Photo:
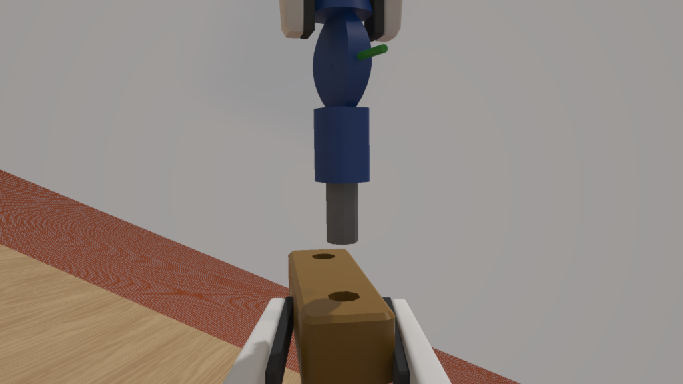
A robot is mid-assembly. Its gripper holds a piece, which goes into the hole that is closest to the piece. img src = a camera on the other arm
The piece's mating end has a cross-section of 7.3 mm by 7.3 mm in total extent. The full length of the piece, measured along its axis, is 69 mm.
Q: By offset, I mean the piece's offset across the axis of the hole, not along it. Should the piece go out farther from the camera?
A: No

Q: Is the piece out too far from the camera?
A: Yes
